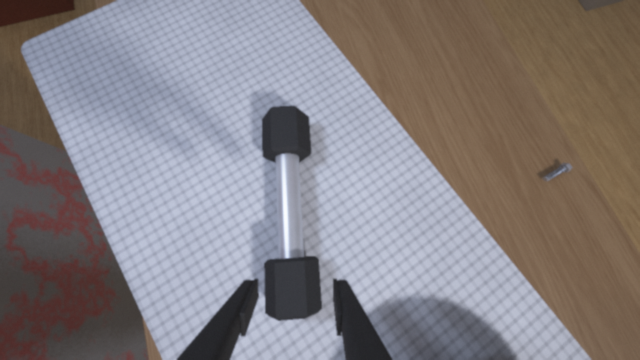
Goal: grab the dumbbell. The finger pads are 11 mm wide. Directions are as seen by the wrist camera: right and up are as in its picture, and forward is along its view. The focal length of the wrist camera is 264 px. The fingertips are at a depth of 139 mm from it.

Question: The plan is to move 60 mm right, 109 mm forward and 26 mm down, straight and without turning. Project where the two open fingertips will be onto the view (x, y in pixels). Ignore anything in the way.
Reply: [349, 267] and [390, 267]

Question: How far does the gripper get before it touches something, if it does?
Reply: All the way
